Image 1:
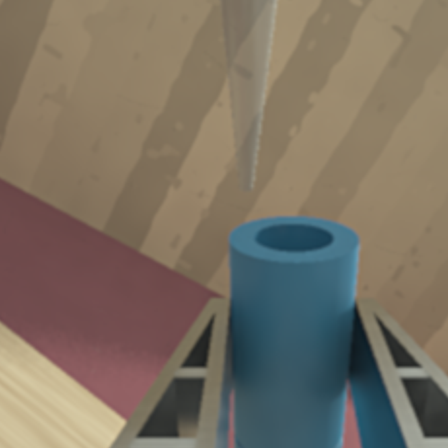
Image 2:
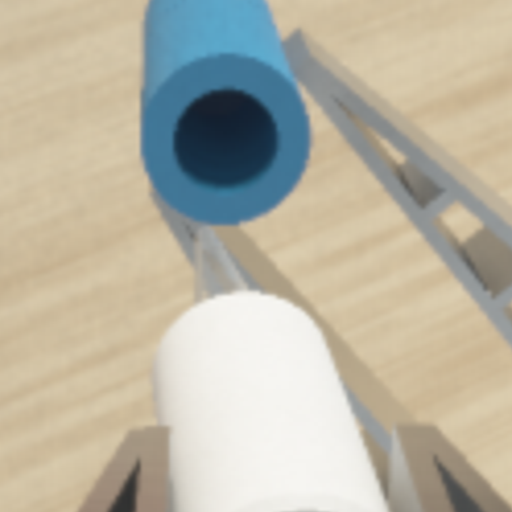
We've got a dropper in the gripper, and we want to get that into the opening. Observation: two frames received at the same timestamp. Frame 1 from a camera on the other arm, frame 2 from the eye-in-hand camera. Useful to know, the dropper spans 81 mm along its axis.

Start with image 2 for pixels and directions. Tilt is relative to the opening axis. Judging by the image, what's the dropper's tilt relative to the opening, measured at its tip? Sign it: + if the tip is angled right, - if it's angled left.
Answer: -3.1°
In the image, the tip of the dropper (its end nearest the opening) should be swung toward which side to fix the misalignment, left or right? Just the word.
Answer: right
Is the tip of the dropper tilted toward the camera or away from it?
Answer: toward
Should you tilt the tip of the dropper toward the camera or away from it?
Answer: away
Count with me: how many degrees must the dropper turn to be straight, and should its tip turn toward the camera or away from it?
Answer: 2.1 degrees, away from the camera.
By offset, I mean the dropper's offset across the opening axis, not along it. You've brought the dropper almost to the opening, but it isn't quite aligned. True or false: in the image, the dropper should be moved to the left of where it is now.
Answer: False
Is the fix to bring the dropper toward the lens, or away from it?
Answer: Toward the lens, 8.5 mm.
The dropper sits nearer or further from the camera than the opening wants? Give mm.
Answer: Further, 8.5 mm.
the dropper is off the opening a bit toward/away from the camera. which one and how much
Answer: away, 8.5 mm
